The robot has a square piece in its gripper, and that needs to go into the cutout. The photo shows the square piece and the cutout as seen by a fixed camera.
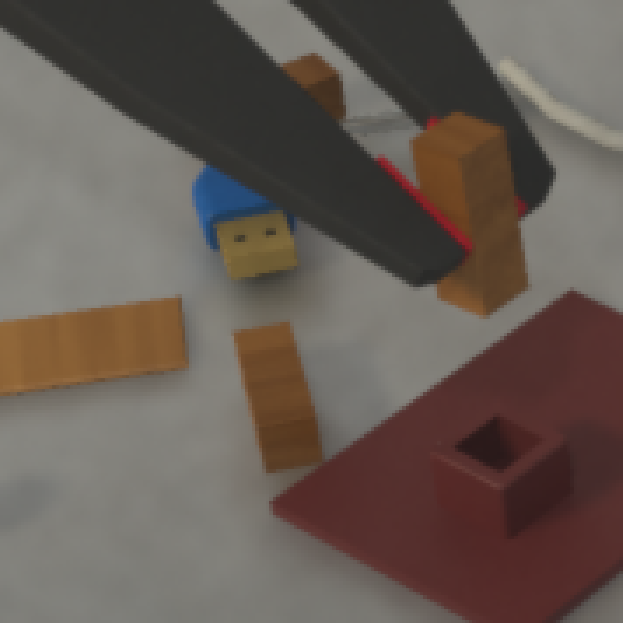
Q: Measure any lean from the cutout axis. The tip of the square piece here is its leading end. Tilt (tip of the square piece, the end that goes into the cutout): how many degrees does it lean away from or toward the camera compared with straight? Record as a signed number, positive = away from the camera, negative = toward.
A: -3°
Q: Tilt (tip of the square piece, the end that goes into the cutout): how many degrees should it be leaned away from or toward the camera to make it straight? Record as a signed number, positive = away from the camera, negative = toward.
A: 3°
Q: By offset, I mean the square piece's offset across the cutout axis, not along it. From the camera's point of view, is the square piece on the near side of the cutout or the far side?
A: The near side.
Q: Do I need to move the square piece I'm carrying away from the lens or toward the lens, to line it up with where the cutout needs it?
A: I need to move it away from the lens.
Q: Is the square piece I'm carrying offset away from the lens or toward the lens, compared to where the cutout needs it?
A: It's offset toward the lens.
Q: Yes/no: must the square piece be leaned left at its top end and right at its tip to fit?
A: no
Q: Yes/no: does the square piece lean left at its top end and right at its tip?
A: yes
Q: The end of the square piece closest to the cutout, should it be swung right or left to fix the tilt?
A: It should be swung left.
